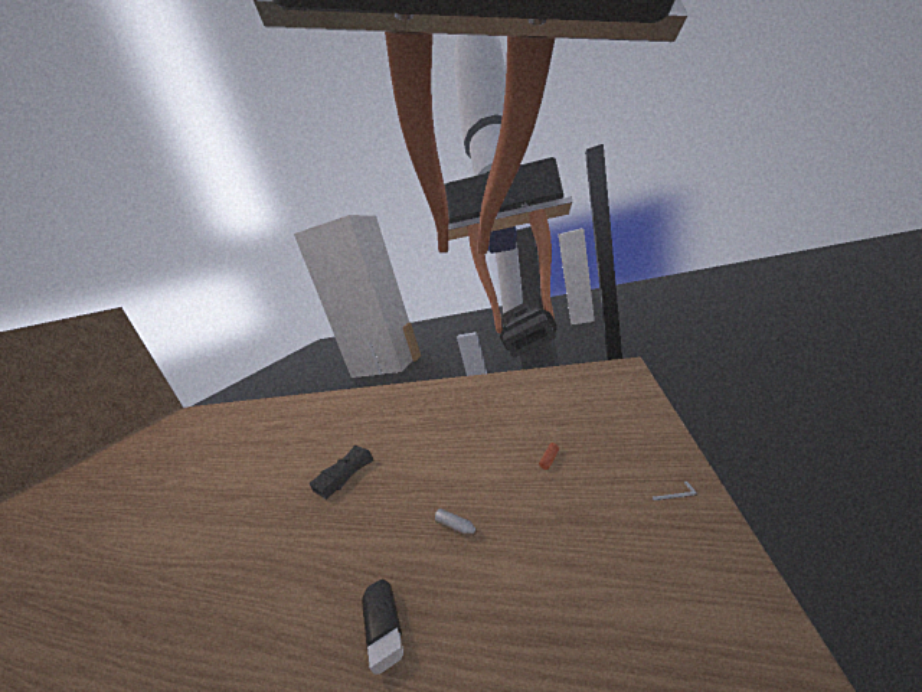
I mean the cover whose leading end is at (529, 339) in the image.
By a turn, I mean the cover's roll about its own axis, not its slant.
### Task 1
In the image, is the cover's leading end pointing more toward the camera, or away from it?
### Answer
Toward
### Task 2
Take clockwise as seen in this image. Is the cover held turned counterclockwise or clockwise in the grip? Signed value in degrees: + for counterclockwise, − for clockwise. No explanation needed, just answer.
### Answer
19
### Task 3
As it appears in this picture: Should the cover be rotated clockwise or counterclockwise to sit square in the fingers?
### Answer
Clockwise
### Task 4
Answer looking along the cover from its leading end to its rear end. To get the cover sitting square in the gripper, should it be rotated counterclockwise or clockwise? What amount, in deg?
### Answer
19 degrees clockwise
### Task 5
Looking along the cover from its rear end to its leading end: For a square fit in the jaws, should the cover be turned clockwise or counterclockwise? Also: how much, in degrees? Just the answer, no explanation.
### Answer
19 degrees counterclockwise
